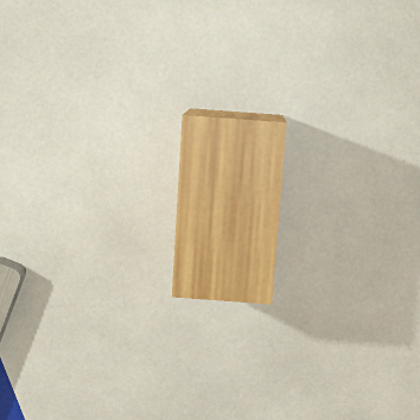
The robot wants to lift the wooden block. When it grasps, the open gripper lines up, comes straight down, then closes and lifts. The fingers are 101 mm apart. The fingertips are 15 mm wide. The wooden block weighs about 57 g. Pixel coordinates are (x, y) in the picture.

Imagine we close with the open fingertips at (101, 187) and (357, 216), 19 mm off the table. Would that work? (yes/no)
yes
